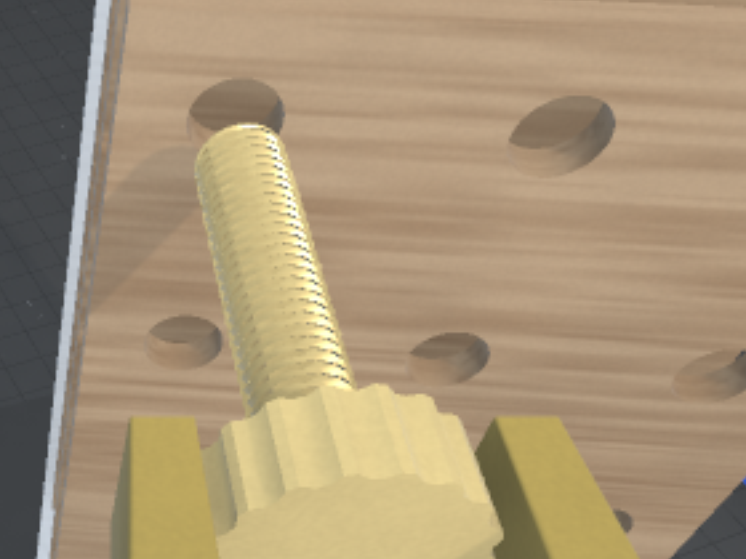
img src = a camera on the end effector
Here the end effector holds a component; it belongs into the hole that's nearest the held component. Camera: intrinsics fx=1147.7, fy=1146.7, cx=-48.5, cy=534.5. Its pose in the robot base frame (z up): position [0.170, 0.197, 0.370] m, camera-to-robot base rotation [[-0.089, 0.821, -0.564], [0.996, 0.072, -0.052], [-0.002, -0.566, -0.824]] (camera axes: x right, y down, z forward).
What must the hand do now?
Swing the component's tail end 6° left, pivoting on its tip. Then push it straight in.

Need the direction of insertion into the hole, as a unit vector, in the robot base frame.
[-1.00, 0.00, 0.00]

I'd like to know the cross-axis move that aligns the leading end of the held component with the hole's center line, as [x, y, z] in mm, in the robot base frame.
[0.0, 0.0, -0.2]
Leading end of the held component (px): (238, 160)
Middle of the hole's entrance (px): (234, 120)
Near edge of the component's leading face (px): (235, 123)
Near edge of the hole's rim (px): (231, 79)
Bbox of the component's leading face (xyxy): [194, 122, 283, 197]
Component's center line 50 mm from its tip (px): (311, 444)
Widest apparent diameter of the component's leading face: 92 px
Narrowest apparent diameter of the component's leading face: 71 px
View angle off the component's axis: 37°
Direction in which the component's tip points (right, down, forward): [0.00, -0.79, 0.61]
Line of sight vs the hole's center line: 36°
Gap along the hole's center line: 8.7 mm
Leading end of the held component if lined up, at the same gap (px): (238, 161)
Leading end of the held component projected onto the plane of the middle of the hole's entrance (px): (235, 119)
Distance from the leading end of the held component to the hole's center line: 0.2 mm
